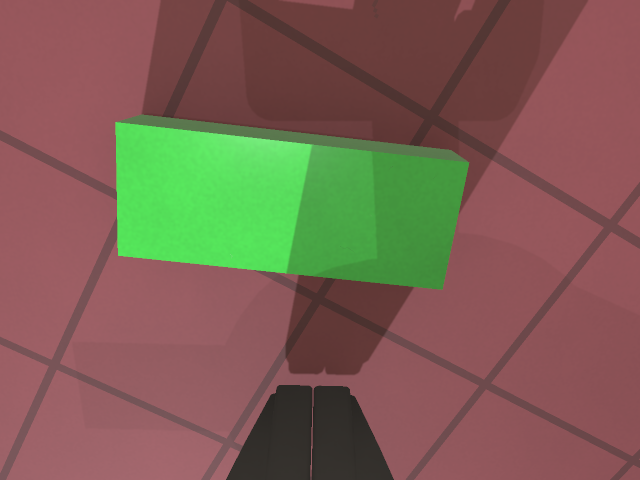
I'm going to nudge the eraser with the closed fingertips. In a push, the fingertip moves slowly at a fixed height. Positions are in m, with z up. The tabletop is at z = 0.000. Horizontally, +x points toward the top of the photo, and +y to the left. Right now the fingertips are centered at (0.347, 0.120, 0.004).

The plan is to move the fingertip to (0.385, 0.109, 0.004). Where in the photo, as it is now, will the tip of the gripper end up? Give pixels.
(372, 223)

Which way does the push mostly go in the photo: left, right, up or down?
up

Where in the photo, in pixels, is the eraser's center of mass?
(290, 201)

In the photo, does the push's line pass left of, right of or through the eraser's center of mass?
Right of it

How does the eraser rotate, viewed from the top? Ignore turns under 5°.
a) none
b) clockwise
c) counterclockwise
c
